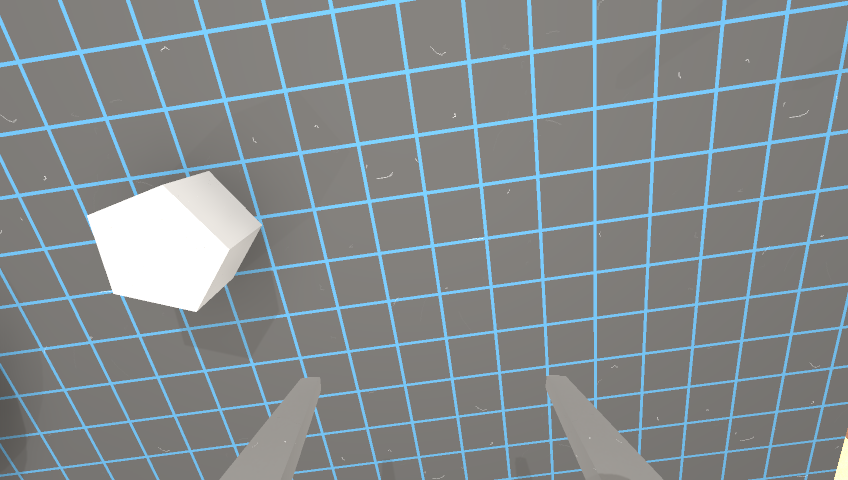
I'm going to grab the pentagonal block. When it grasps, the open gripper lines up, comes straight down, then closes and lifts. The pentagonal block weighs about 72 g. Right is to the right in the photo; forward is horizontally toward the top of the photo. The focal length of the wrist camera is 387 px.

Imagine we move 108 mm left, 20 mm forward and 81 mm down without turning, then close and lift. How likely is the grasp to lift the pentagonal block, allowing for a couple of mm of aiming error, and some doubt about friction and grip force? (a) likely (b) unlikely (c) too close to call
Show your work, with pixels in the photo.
Open fingertips: (137, 241) and (283, 241)
Their height above the table: 9 mm
Way in: clear.
The fingers overlap it by 28 mm from their tips.
Width at the pads: 52 mm
Once gripped, the pads press on it about 20° from head-on.
Weight: about 72 g
Center of mass: (182, 239), 5 mm horizontally from the middle of where it's gripped
The pads can hold that.
Answer: a
